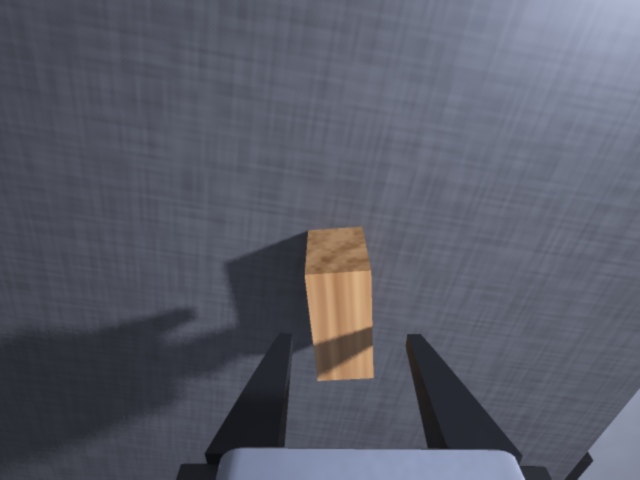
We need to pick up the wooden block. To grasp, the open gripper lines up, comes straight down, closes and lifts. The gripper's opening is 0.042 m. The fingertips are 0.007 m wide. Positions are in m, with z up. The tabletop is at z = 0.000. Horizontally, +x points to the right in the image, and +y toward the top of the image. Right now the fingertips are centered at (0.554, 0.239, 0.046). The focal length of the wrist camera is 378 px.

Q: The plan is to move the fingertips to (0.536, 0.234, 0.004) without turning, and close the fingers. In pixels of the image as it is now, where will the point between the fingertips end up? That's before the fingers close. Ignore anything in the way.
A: (306, 283)

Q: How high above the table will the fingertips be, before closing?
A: 0.004 m

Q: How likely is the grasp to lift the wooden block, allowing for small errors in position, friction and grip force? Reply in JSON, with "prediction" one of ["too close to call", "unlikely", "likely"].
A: {"prediction": "unlikely"}

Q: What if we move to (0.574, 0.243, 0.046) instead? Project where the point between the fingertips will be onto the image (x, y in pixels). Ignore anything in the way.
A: (405, 330)

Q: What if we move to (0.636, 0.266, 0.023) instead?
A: (562, 247)

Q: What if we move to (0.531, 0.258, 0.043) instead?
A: (286, 292)
